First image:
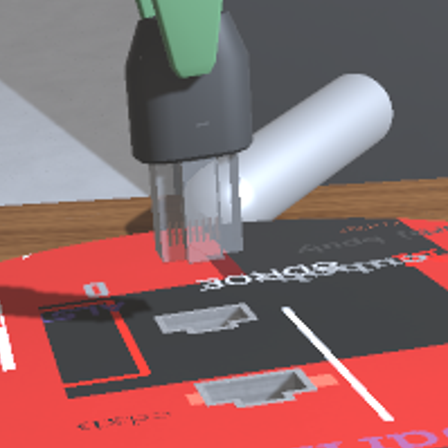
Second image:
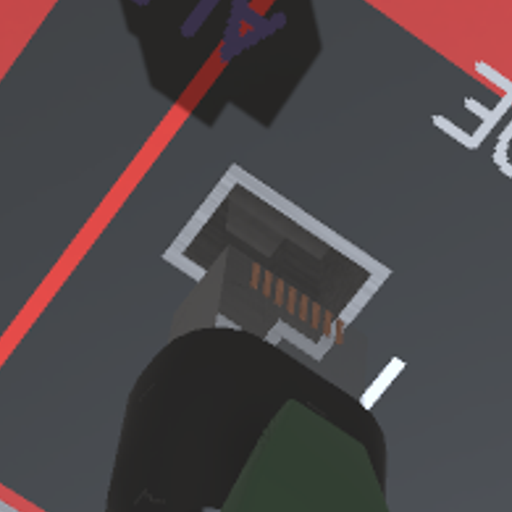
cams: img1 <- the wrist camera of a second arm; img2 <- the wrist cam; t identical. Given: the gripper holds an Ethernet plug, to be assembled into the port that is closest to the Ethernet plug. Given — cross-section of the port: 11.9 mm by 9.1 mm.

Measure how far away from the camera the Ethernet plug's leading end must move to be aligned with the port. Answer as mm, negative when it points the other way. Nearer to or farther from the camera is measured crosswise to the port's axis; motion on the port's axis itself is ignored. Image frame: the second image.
0

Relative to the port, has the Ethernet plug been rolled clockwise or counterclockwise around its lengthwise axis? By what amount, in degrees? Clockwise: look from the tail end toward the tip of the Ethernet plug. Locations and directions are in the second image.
0.0 degrees

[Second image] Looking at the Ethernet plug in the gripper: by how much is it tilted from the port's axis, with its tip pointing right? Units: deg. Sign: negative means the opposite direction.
1.1

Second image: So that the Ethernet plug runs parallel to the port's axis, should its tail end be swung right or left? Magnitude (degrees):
1.1 degrees right

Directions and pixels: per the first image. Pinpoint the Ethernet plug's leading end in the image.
(198, 252)

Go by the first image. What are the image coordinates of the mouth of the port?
(204, 318)

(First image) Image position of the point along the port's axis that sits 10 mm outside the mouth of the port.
(199, 253)

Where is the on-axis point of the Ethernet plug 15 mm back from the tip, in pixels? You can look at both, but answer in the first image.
(191, 151)

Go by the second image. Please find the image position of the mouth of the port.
(277, 263)

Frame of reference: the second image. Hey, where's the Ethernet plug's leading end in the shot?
(270, 323)

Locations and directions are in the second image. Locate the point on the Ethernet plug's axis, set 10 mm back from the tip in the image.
(262, 393)

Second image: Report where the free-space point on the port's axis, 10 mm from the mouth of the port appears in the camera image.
(272, 322)

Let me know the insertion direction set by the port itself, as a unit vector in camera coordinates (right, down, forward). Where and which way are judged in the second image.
[0.02, -0.48, 0.88]

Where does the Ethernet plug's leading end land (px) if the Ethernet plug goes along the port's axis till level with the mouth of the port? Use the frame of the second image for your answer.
(276, 263)

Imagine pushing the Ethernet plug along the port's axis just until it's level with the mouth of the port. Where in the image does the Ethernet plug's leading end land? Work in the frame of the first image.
(204, 318)
